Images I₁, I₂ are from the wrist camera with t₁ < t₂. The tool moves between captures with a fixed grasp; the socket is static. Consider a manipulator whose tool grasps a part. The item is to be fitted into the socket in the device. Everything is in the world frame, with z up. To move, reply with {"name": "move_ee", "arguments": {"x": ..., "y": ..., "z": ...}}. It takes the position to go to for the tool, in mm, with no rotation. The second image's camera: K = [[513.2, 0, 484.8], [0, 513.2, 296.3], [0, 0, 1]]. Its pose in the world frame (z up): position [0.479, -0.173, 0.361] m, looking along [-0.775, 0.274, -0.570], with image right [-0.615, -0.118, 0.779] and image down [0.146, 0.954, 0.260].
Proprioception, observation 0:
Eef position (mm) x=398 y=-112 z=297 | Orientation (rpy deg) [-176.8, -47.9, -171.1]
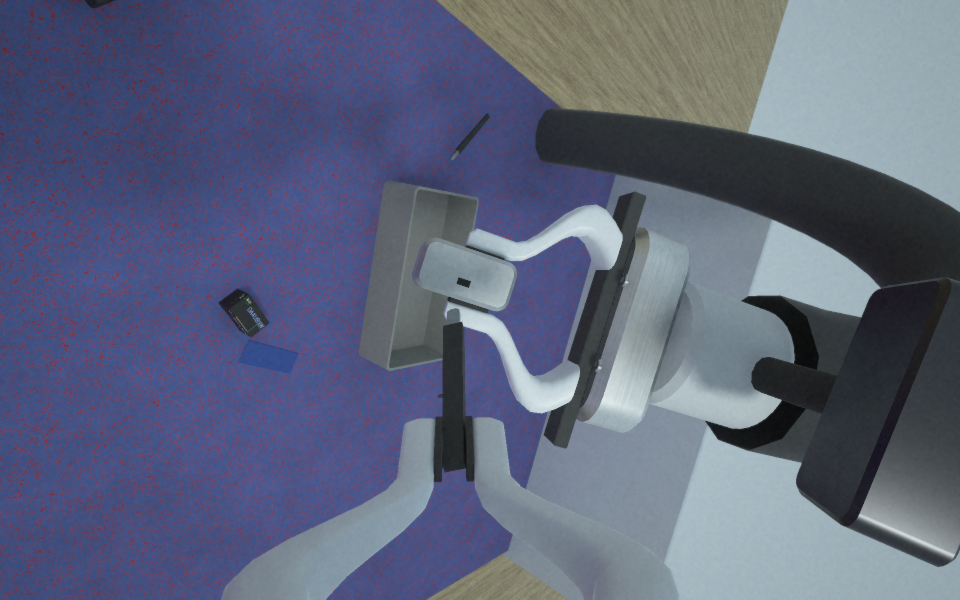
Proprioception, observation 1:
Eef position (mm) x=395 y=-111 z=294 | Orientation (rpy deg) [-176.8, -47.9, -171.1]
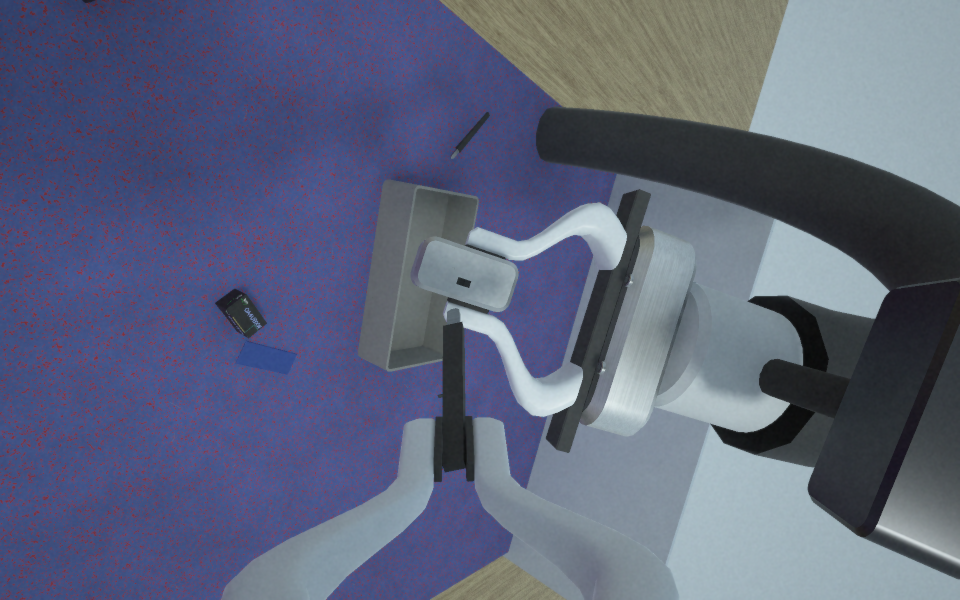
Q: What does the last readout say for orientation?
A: [-176.8, -47.9, -171.1]

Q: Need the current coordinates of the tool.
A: x=395 y=-111 z=294
